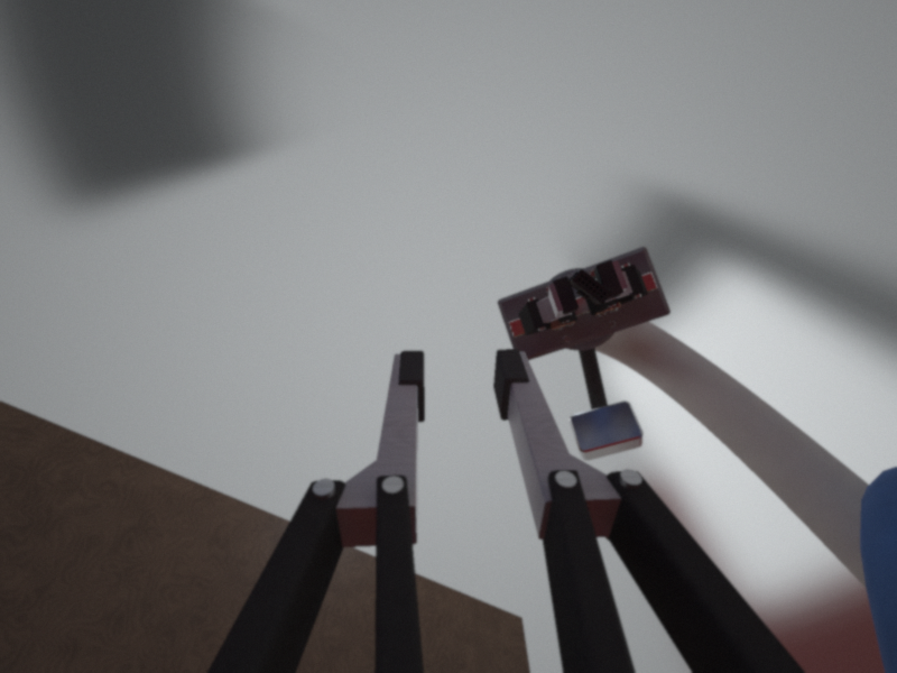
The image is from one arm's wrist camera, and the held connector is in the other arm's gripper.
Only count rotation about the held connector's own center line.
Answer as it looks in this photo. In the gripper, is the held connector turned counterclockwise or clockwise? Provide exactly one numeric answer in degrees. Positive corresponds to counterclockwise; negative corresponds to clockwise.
31
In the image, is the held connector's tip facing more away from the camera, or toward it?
Toward
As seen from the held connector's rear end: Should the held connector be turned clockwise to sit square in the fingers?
No
